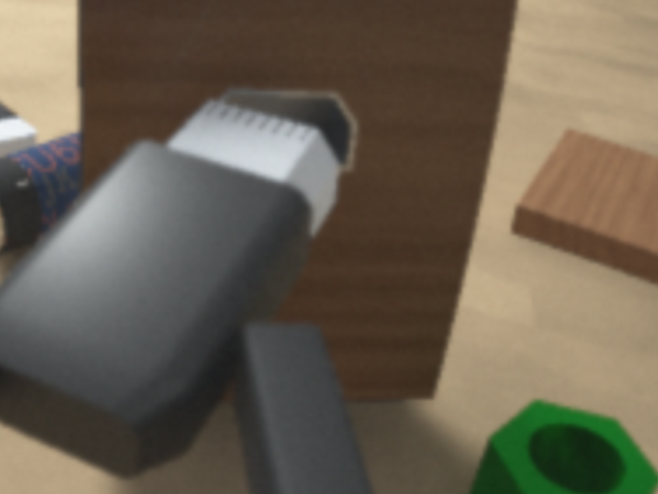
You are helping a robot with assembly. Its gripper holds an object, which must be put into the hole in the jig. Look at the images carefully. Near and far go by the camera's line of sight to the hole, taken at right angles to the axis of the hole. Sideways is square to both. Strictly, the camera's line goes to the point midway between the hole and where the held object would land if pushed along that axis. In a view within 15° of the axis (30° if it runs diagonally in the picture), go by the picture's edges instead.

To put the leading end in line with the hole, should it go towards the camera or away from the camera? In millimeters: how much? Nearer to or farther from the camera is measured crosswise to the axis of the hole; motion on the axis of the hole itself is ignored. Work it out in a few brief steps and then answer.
Leading end at (262, 147), hole at (279, 130)
Gap along the axis ≈ 14.0 mm
Pushed straight in, it lands at (248, 113)
Its miss has a component of 28.0 px towards the camera
Scale that way ≈ 5.7 px/mm
Offset = 28.0 / 5.7 = 4.9 mm
Final answer: 4.9 mm away

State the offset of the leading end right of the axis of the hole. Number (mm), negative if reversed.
-3.6

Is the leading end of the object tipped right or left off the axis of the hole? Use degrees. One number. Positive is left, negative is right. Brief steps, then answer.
Leading end at (262, 147)
50 mm back along its center line: (82, 377)
If it were straight, that would be at (336, 347)
The difference has a component of 257.8 px left
At about 9.49 px/mm, that's 257.8 / 9.49 = 27.2 mm
Its back end leans asin(27.2 / 50) = 33° that way, so its leading end points right
Final answer: -33
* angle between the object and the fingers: 33°
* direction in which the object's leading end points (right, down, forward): [0.51, -0.63, 0.59]
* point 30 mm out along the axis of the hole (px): (318, 215)
